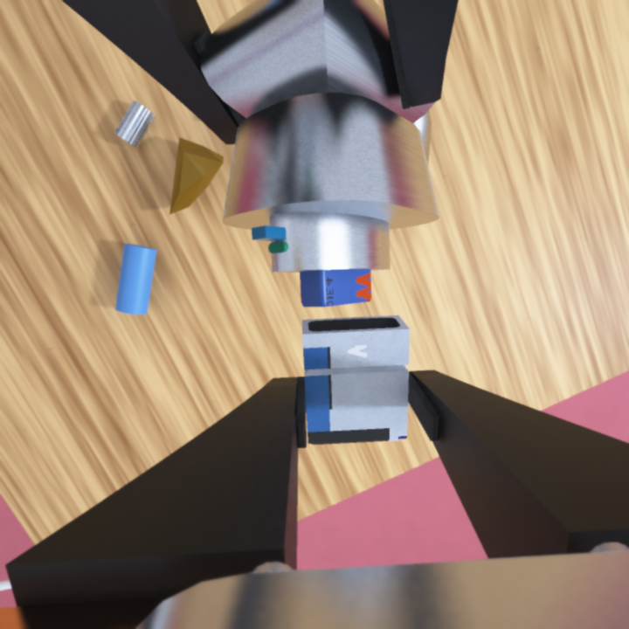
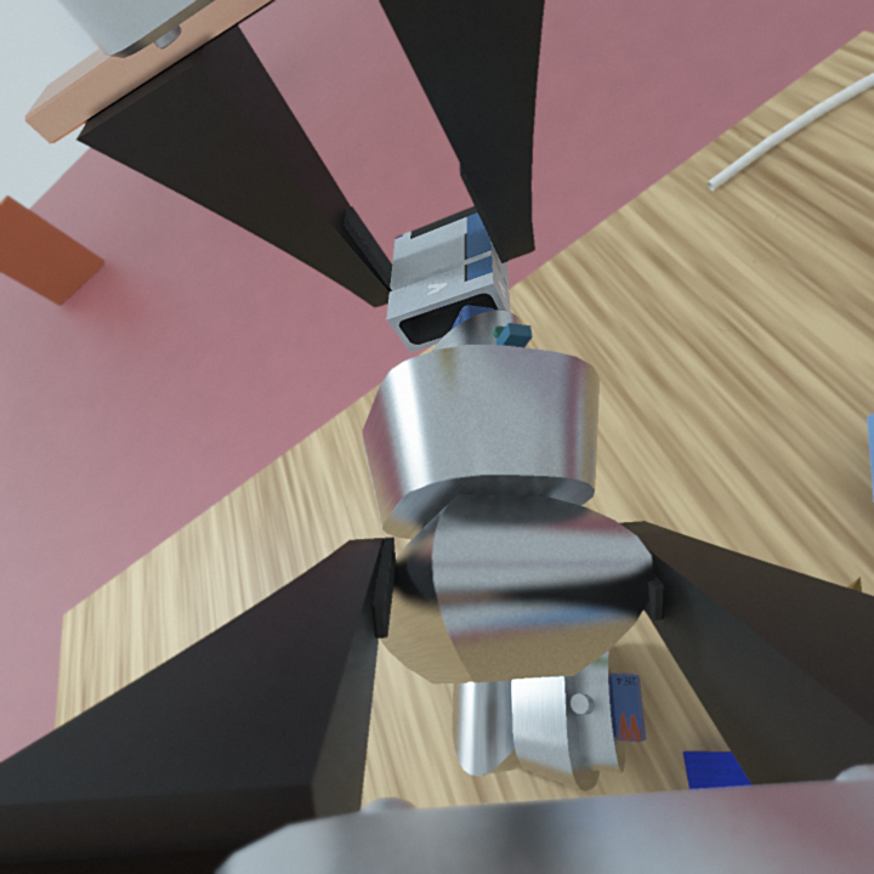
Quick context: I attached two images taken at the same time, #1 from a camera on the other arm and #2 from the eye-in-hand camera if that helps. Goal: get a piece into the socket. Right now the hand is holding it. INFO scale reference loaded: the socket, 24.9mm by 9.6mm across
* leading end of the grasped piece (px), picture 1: (338, 303)
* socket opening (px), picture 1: (353, 324)
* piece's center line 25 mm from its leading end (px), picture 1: (334, 211)
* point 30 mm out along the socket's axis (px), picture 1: (351, 212)
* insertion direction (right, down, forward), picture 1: [0.04, 0.96, 0.28]
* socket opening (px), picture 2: (448, 320)
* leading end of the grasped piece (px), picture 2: (464, 334)
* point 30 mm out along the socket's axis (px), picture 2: (447, 417)
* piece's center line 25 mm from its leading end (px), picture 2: (473, 429)
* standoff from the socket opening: 5.8 mm
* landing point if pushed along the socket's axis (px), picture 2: (464, 317)
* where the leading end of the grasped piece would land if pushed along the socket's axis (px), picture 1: (338, 324)
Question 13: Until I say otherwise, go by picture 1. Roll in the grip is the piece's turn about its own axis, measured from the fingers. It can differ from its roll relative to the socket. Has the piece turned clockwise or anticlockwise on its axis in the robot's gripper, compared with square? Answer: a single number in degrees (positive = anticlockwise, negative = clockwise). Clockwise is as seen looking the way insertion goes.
-17
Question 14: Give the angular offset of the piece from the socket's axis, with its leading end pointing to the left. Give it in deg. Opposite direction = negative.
-1
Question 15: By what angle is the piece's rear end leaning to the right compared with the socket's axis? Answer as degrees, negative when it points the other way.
-1
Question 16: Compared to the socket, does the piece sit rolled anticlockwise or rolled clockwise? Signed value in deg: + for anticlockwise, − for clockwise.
49
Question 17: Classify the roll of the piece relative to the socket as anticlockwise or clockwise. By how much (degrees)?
49° anticlockwise
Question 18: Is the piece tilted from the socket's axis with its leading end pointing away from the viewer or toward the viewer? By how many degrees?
12° toward
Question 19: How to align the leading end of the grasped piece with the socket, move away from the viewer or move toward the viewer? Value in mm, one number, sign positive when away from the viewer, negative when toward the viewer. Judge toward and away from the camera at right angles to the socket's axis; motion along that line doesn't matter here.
-0.4
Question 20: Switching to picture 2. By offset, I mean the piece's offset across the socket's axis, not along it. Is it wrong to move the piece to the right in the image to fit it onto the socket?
Yes
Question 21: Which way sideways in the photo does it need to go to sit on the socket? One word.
left
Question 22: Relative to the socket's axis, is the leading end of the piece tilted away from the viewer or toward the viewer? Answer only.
toward
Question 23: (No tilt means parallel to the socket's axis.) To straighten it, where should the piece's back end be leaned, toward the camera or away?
It should be leaned toward the camera.
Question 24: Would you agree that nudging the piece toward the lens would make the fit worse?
Yes
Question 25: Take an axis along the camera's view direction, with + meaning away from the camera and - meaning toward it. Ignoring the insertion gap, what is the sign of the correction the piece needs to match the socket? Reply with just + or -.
+
